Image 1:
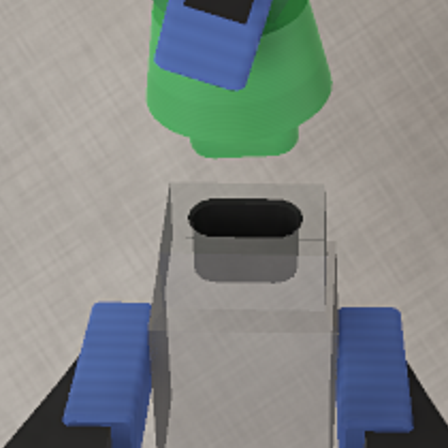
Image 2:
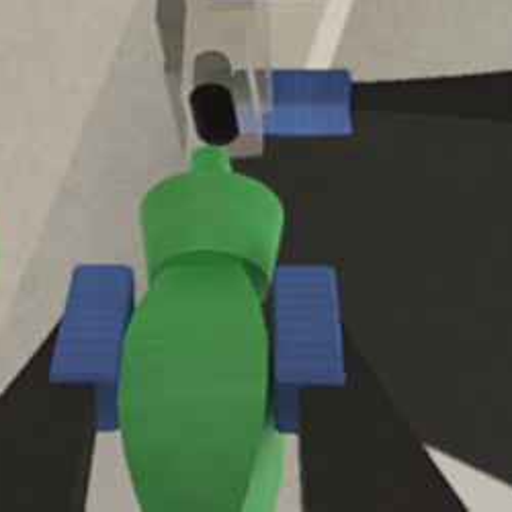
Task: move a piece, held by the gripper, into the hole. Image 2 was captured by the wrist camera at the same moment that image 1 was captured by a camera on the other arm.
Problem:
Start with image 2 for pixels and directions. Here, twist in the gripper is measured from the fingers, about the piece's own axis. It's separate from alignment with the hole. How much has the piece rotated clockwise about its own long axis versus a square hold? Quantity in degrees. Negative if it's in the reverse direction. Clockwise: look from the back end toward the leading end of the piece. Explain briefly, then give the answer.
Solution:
Across its leading end, its midline runs from [194, 172] to [230, 169]
Square in the fingers, that would run from [194, 170] to [230, 171]
So it's rolled about 8° counterclockwise
Final answer: -8

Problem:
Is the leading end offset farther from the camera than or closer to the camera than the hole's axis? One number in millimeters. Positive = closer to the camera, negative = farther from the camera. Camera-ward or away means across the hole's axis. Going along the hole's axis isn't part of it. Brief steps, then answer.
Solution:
Image 2: leading end at [212, 170], hole at [214, 115]
Image 1: leading end at [245, 142], hole at [245, 217]
Let g be the gap along the axis, d the offset away from image 2's camera, and s the offset to the right in image 2
s ≈ 0.0 mm
In image 2 it looks 7.2 mm out along the axis: 0.71 g + 0.7 d = 7.2
In image 1 it looks 0.0 mm across the axis (right is positive): -0.97 d - 0.22 s = 0.0
Solving: g = 10.1 mm, d = 0.0 mm
Final answer: 0.0

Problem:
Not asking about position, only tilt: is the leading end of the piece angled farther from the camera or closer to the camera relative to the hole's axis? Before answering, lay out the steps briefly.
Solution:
If it were straight, the piece would be seen about 48° from end-on
It's seen about 53° from end-on
Its back end leans 53 - 48 = 5° farther from the camera, so its leading end points closer to the camera
Final answer: Closer

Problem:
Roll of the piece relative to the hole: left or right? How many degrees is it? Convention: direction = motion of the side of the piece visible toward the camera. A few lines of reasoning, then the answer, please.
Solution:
Across its leading end, its midline runs from [194, 172] to [230, 169]
Matched to the hole, that would run from [194, 172] to [230, 169]
So it's rolled about 0°
Final answer: 0°

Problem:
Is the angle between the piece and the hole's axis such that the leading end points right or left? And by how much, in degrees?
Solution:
0°
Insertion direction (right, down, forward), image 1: [-0.01, 0.85, 0.52]
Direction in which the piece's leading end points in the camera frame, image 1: [0.07, 0.86, 0.51]
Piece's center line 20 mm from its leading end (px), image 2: [208, 309]
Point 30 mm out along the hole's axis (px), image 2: [209, 300]
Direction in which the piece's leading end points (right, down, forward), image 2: [0.02, -0.67, 0.74]
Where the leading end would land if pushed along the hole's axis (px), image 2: [214, 115]
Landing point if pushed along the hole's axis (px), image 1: [245, 217]

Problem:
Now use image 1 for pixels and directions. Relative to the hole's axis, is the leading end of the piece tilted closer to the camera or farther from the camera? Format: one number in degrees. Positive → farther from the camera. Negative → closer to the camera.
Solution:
-1
